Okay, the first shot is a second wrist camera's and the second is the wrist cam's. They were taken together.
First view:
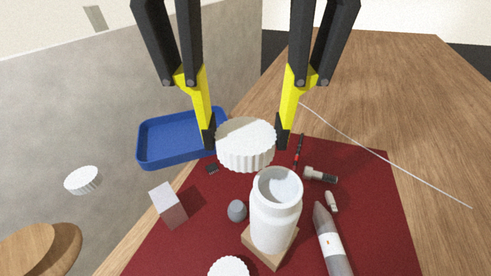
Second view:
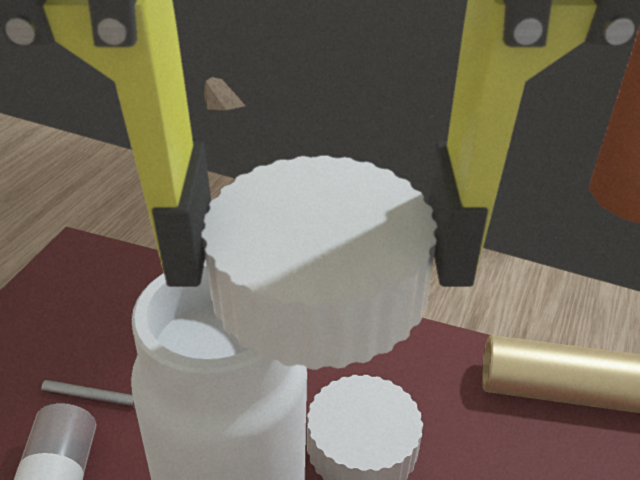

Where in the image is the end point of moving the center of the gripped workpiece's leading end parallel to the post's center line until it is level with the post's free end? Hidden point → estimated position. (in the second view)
x=316, y=359
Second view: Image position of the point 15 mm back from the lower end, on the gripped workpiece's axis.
x=319, y=238
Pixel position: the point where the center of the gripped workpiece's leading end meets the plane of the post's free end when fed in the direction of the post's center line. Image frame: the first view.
x=246, y=169
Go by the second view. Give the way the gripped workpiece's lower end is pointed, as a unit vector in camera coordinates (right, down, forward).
[0.00, 0.76, 0.65]
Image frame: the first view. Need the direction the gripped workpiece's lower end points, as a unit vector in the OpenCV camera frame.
[0.00, 0.76, 0.65]
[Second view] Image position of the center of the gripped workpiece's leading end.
x=319, y=283
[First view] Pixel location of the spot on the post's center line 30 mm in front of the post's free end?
x=281, y=164
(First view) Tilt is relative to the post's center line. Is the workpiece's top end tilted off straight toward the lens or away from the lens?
Away from the lens, 2 degrees.
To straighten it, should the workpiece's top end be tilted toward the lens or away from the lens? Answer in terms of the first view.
Toward the lens, 2 degrees.
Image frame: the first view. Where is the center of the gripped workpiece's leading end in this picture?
x=245, y=150
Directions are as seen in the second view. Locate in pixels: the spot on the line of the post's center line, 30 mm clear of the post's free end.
x=206, y=228
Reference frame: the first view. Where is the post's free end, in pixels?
x=278, y=184
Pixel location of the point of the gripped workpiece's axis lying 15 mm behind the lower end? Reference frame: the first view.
x=245, y=138
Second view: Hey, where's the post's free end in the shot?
x=214, y=308
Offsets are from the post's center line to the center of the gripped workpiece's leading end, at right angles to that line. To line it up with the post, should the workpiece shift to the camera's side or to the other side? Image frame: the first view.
the camera's side
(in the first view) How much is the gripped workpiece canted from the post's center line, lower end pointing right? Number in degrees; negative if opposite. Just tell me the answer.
-1
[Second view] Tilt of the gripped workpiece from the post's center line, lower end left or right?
right
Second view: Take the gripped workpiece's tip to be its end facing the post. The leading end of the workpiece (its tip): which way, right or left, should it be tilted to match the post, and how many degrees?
Left, 2°
